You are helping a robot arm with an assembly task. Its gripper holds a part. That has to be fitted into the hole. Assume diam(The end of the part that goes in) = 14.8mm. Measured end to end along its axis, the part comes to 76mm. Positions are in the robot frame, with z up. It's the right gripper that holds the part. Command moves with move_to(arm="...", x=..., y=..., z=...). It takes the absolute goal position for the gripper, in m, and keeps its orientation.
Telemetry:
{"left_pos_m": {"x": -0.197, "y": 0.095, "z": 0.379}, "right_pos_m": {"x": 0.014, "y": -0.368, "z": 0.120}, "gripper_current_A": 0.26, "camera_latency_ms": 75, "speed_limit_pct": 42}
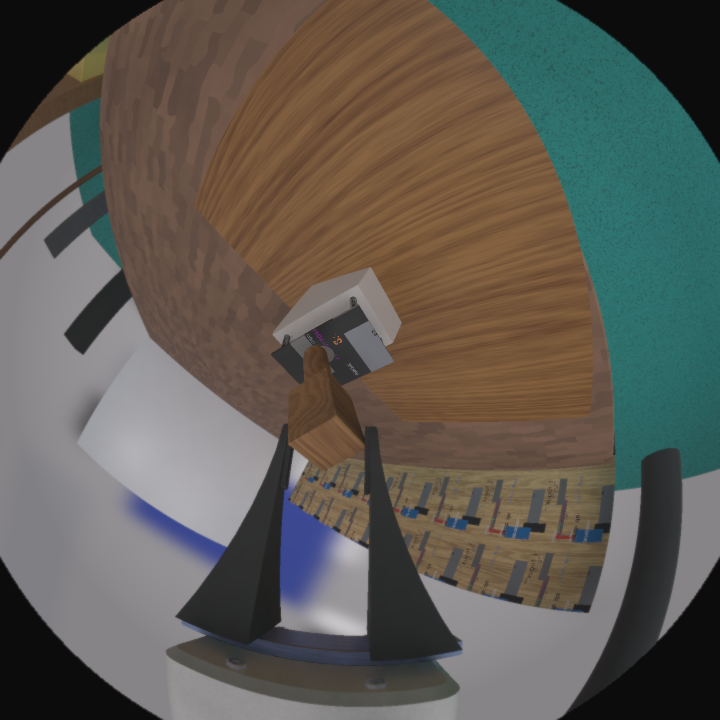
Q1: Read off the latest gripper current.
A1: 0.26 A
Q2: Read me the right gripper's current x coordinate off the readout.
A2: 0.014
